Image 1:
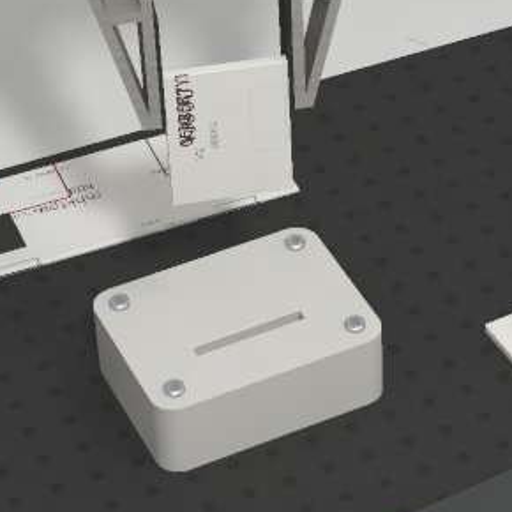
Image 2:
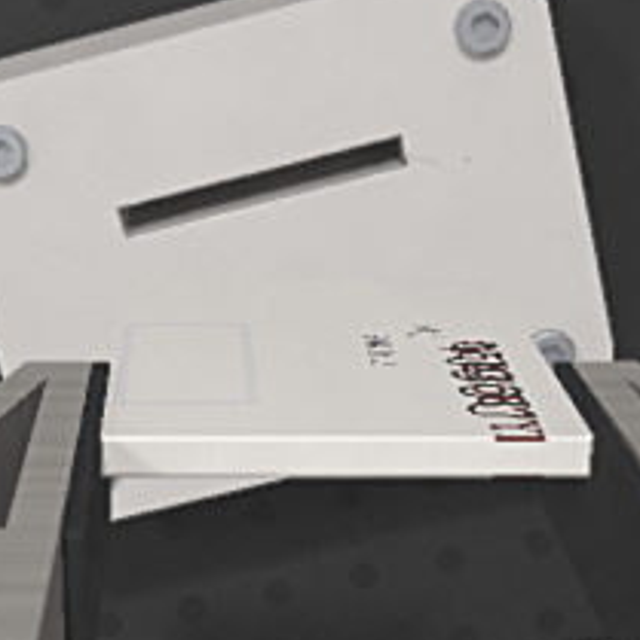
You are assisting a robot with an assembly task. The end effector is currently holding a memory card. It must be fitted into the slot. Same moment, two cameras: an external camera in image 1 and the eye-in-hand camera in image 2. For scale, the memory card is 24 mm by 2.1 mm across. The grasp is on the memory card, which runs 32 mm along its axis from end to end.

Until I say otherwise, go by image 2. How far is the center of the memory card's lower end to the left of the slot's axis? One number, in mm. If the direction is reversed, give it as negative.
-1.7
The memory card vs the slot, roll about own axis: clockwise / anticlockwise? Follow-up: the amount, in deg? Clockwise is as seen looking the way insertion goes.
Clockwise, 15°
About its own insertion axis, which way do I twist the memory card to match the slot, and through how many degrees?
Counterclockwise, through 15 degrees.
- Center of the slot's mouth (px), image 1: x=248, y=332
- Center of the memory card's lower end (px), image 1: x=232, y=194
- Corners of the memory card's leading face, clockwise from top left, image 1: x=171, y=199, x=290, y=182, x=292, y=188, x=173, y=206
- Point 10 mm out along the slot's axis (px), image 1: x=246, y=297
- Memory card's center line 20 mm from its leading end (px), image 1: x=227, y=115
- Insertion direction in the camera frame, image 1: [0.02, 0.74, 0.67]
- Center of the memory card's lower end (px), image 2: x=308, y=295
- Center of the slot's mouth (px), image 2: x=262, y=188
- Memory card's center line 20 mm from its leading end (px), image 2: x=329, y=385
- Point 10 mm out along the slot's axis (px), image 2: x=266, y=212
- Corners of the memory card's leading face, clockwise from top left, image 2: x=123, y=280, x=494, y=280, x=492, y=311, x=123, y=311
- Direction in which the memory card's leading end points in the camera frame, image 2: [0.00, -0.35, 0.94]
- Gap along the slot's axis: 38.6 mm
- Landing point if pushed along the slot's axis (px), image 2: x=282, y=182
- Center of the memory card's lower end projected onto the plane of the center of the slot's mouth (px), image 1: x=241, y=335
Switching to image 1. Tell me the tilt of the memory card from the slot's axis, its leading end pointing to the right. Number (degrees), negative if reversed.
0
